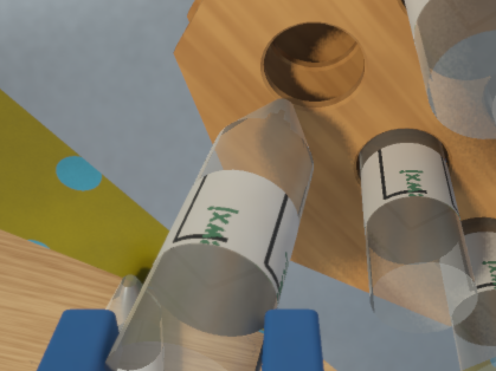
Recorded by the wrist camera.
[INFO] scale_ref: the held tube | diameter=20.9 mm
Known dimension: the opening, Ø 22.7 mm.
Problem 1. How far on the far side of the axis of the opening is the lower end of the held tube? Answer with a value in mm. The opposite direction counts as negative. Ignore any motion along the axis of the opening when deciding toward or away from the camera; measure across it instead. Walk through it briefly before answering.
Tip at (282, 108), opening at (314, 68)
Gap along the axis ≈ 3.0 mm
Pushed straight in, it lands at (283, 100)
Its miss has a component of 33.2 px away from the camera
Scale that way ≈ 3.63 px/mm
Offset = 33.2 / 3.63 = 9.1 mm
=> 9.1

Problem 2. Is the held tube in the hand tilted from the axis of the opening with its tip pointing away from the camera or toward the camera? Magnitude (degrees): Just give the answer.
1° away
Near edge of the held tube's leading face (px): (283, 98)
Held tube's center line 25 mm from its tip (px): (255, 180)
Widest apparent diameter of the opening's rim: 101 px
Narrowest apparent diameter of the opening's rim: 84 px
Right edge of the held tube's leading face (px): (294, 109)
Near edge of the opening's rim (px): (317, 24)
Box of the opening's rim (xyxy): [263, 24, 365, 109]
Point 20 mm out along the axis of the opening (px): (313, 124)
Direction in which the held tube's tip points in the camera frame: [0.19, -0.46, 0.87]
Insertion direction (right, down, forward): [0.02, -0.50, 0.87]
